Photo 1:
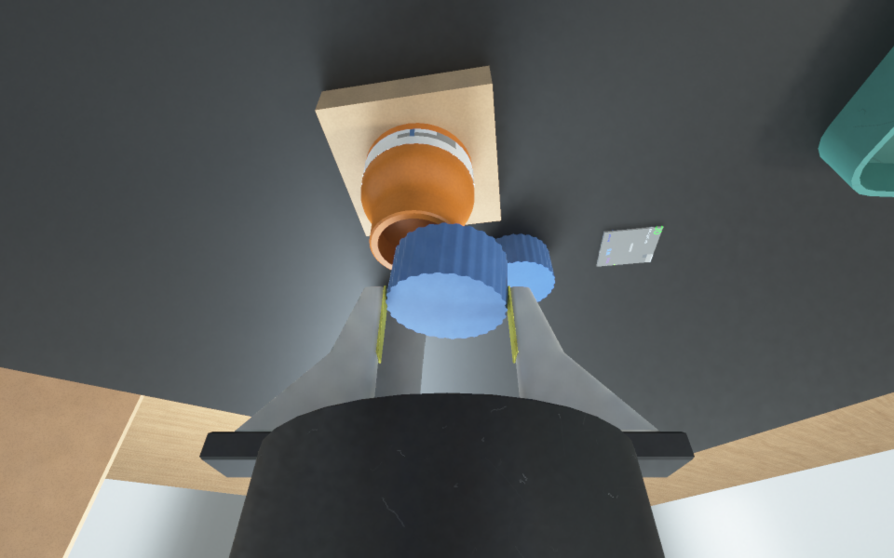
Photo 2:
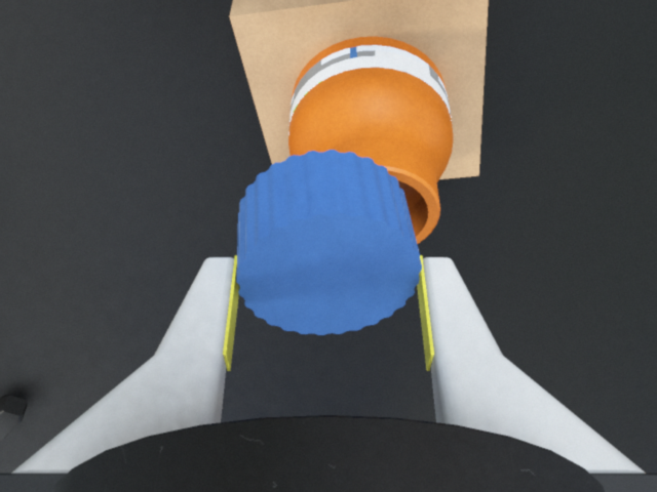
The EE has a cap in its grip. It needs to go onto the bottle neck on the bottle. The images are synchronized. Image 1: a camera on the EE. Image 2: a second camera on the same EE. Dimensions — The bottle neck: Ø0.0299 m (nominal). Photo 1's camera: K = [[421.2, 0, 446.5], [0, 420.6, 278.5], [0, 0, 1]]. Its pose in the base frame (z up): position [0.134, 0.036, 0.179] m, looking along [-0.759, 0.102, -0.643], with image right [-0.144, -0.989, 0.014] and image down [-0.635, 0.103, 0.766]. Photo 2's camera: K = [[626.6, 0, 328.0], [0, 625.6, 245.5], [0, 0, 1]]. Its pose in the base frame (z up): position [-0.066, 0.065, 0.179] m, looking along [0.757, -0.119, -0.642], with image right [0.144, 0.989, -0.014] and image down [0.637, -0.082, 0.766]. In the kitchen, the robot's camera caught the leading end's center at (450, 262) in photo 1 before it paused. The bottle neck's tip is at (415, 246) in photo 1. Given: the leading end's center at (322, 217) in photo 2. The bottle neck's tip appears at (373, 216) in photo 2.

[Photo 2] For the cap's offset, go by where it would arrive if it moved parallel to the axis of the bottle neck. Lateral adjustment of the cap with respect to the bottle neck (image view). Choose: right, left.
Right
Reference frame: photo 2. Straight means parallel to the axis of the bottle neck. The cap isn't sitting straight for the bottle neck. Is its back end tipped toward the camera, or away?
Toward
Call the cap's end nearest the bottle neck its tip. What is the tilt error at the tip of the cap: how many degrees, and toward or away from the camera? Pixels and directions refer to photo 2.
3.5° away from the camera
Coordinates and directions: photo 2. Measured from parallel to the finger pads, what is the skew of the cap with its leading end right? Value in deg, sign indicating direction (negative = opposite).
-4.8
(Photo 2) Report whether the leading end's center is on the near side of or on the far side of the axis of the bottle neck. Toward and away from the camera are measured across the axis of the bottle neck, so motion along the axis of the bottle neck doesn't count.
near side
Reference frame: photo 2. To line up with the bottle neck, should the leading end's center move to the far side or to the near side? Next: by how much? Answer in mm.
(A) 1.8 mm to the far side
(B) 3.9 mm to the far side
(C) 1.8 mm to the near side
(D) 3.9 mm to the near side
B
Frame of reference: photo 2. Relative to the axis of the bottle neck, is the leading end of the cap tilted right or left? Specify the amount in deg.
left, 5.7°
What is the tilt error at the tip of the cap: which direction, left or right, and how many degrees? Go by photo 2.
Left, 5.7°
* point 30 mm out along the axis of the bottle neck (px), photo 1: (412, 324)
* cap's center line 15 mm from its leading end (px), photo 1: (446, 300)
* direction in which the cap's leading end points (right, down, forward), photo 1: [0.08, -0.80, 0.59]
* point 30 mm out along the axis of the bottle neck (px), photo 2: (378, 330)
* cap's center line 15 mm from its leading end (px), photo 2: (328, 268)
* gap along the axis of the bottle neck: 3.6 mm
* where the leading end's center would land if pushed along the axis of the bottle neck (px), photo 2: (323, 205)
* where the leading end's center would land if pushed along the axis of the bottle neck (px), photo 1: (450, 254)
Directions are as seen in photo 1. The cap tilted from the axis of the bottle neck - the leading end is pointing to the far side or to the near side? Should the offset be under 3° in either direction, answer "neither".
near side
